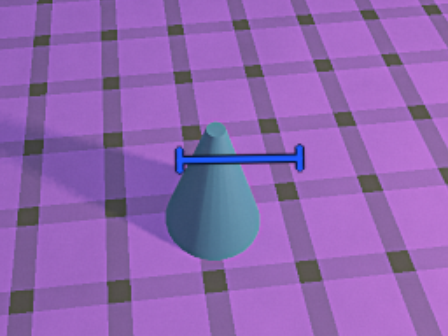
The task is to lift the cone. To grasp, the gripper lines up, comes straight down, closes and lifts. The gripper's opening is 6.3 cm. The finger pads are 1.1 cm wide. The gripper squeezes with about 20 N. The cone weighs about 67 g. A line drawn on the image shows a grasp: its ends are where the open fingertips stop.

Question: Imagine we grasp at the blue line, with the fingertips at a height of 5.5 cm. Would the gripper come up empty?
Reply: No.
